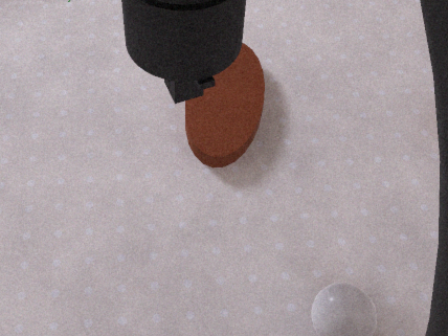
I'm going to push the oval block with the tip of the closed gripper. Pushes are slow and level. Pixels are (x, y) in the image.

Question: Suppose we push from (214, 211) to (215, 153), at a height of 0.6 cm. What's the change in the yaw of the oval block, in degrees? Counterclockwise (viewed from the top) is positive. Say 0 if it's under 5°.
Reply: 0
